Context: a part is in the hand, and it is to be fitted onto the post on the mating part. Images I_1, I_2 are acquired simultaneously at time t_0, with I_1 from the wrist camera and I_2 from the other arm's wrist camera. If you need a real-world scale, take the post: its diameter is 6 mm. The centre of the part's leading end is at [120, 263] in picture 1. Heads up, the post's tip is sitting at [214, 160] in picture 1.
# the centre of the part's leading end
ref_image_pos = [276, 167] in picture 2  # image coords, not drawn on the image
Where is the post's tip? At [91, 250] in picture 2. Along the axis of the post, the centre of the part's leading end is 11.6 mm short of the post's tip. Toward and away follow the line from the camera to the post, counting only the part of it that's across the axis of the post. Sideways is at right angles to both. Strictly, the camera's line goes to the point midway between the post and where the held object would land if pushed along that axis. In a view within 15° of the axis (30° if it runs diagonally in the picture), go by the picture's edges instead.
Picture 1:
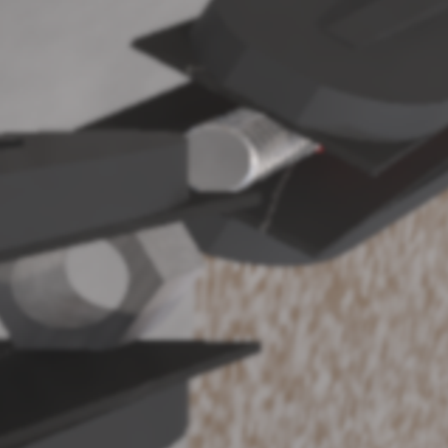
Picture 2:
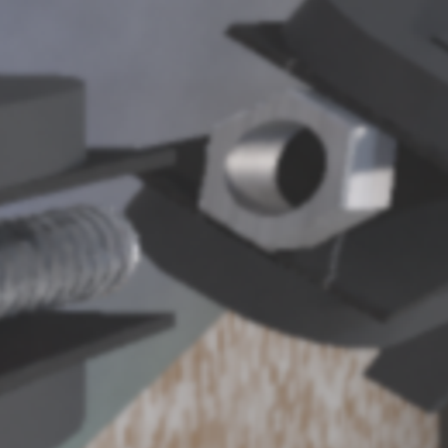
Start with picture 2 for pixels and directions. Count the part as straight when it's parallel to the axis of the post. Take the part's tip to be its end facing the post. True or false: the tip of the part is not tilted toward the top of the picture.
False

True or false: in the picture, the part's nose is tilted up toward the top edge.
True

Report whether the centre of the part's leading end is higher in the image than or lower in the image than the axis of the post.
higher

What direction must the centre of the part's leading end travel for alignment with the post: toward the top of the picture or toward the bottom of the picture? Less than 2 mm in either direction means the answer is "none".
down

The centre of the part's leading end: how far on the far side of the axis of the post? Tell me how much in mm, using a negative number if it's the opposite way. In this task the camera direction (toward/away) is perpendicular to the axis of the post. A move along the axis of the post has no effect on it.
-3.1

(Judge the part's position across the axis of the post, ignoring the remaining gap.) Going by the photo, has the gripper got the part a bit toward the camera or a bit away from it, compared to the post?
A bit toward the camera, 3.1 mm.

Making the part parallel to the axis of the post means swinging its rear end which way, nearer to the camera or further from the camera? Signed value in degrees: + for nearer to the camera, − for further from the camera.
+5

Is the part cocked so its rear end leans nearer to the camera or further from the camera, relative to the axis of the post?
further
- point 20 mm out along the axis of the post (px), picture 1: [25, 248]
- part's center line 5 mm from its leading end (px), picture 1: [71, 279]
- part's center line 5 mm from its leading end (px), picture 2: [322, 167]
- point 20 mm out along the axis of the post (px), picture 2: [325, 201]
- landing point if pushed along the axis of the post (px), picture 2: [135, 192]
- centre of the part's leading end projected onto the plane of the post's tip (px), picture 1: [218, 210]

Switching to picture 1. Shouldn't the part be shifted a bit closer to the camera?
Yes

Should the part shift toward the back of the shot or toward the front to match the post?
Toward the front
